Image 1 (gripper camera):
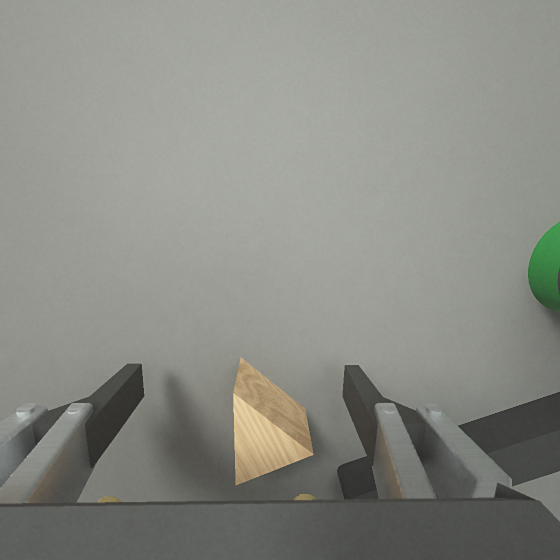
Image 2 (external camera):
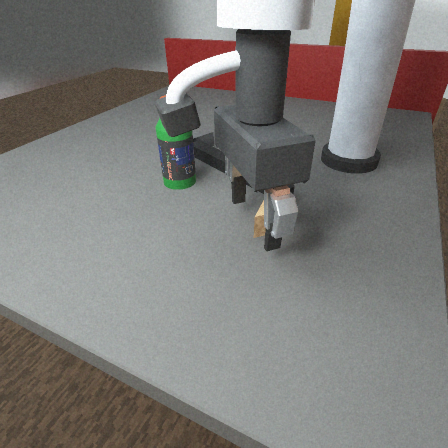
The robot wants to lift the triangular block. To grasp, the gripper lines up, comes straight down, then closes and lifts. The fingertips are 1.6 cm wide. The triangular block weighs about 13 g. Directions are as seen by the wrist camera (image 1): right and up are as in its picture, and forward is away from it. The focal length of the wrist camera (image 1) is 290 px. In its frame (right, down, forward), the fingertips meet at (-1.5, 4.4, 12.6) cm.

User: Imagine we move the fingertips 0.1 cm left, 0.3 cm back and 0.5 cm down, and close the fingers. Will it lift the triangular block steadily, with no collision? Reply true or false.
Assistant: true
